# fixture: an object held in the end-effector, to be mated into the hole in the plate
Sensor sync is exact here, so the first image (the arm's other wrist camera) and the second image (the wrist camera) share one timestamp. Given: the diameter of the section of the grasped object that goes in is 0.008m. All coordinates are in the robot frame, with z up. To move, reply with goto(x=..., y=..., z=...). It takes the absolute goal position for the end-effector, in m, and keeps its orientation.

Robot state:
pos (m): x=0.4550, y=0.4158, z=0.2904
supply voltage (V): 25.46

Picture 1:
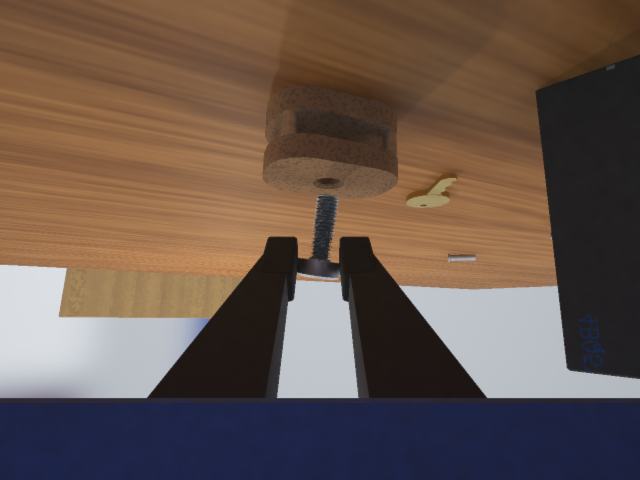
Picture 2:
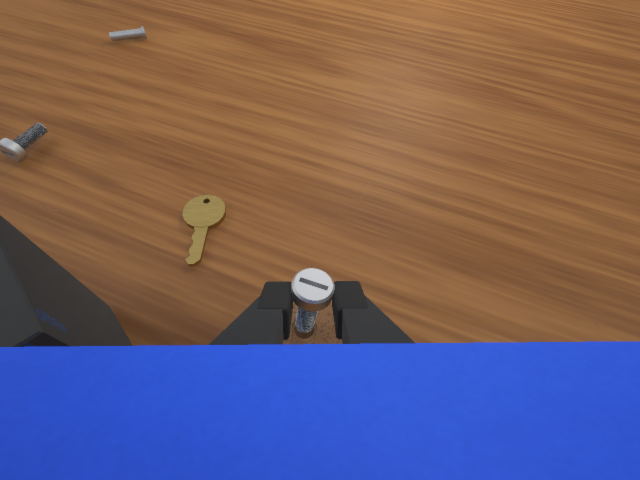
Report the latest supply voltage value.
25.46 V

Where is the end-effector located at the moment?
x=0.4550, y=0.4158, z=0.2904
